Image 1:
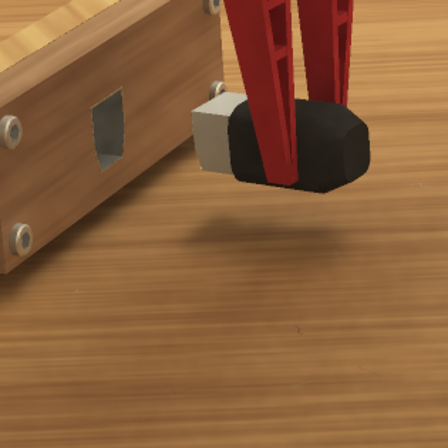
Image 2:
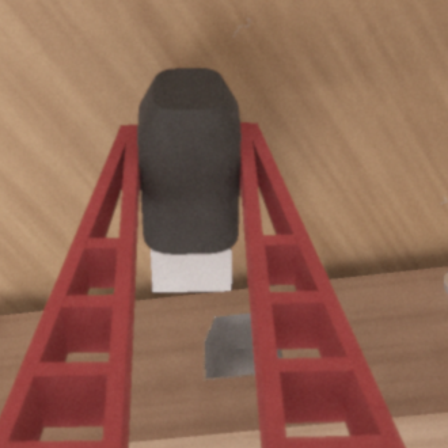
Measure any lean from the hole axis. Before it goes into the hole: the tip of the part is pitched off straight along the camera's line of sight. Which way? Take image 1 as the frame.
Away from the lens
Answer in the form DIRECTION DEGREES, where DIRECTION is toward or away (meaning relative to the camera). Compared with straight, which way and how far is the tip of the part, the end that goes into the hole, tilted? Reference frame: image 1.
away 8
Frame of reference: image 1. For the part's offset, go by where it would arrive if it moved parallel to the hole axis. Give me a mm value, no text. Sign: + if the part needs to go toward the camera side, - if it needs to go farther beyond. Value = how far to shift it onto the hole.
5.9
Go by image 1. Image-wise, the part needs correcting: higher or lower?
Lower
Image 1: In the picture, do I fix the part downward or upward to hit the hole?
Fix it downward in the picture.
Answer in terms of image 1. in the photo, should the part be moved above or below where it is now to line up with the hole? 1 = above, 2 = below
2
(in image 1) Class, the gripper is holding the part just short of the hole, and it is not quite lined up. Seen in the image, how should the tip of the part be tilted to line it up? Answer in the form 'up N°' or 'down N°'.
down 2°
